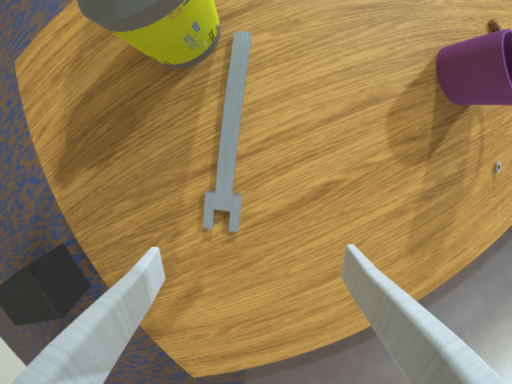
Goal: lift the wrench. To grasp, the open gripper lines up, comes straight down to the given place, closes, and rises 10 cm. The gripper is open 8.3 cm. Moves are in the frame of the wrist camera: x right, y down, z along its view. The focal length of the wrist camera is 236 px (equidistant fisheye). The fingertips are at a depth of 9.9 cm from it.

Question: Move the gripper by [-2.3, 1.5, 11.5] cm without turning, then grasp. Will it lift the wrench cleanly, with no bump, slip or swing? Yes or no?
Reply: No

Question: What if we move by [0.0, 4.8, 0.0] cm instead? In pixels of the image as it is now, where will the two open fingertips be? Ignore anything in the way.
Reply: [173, 348] and [332, 346]

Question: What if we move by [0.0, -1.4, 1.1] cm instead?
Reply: [169, 230] and [336, 228]
